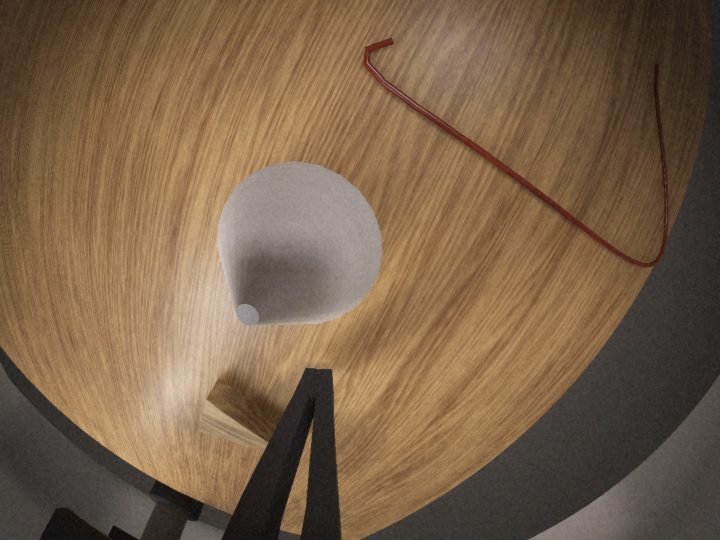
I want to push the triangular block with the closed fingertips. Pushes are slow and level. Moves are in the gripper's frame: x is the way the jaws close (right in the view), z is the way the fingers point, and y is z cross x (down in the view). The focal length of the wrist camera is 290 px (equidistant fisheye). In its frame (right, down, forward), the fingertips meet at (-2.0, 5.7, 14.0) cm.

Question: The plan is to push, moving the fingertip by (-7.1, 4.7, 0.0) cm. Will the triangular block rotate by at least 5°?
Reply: Yes

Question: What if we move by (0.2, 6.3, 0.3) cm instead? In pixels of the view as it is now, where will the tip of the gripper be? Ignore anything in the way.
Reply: (331, 443)

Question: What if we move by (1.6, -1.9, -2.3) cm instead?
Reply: (347, 390)

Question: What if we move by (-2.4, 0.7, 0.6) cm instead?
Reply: (280, 378)

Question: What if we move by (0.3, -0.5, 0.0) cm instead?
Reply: (324, 374)
